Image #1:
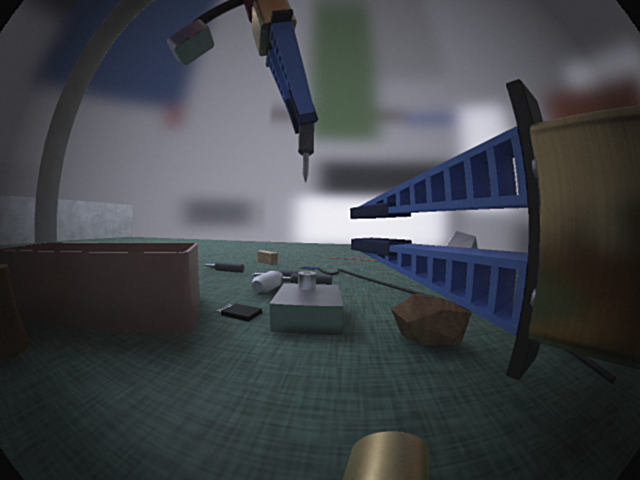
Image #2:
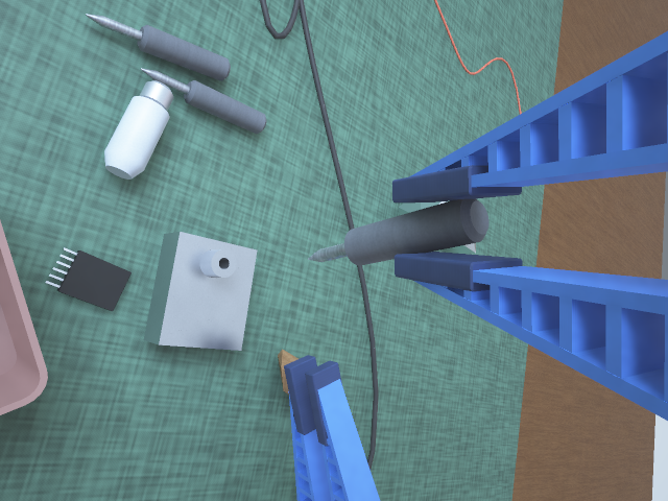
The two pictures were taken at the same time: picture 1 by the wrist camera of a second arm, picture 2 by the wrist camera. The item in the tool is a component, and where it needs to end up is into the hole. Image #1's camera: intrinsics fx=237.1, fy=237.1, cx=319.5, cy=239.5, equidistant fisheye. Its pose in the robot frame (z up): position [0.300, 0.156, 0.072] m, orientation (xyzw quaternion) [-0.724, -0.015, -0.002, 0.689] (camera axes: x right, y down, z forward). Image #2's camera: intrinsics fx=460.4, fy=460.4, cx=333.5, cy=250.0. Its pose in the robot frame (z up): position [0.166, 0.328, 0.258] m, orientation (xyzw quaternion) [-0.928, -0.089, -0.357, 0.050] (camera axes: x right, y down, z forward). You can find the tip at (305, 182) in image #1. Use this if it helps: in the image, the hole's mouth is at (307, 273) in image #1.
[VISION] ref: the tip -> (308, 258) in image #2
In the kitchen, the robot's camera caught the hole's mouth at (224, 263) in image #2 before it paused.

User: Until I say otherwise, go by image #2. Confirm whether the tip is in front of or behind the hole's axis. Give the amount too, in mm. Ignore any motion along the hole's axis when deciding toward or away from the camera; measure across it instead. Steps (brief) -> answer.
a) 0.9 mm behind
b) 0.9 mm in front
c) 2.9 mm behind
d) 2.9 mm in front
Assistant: Image #2: tip at (308, 258), hole at (224, 263)
Image #1: tip at (305, 182), hole at (307, 273)
Let g be the gap along the axis, d the offset away from image #2's camera, and s the offset downward in image #2
s ≈ -1.3 mm
In image #2 it looks 34.0 mm out along the axis: 0.48 g + 0.88 d = 34.0
In image #1 it looks 74.7 mm out along the axis: 0.98 g + 0.03 d - 0.19 s = 74.7
Solving: g = 76.1 mm, d = -2.9 mm
Answer: d
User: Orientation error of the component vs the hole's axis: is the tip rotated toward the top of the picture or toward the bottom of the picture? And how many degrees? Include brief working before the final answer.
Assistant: Tip at (308, 258)
50 mm back along its center line: (402, 236)
If it were straight, that would be at (403, 256)
The difference has a component of 20.2 px toward the top of the picture
At about 3.0 px/mm, that's 20.2 / 3.0 = 6.7 mm
Its tail end leans asin(6.7 / 50) = 8° that way, so its tip points toward the bottom of the picture
Answer: 8° down
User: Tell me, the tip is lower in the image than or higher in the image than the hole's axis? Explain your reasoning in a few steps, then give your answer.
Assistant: Tip at (308, 258), hole at (224, 263)
Gap along the axis ≈ 75.9 mm
Pushed straight in, it lands at (219, 261)
Its miss has a component of 2.5 px toward the top of the picture
Scale that way ≈ 1.86 px/mm
Offset = 2.5 / 1.86 = 1.3 mm
Answer: Higher
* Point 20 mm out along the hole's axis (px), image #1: (307, 249)
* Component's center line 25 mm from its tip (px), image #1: (306, 155)
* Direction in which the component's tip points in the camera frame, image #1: [0.00, 1.00, -0.08]
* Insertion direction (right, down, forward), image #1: [-0.02, 1.00, 0.05]
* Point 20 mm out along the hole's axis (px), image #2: (243, 263)
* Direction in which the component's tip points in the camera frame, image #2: [-0.66, 0.16, 0.73]
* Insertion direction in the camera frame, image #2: [-0.67, 0.03, 0.74]
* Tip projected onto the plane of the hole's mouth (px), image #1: (303, 272)
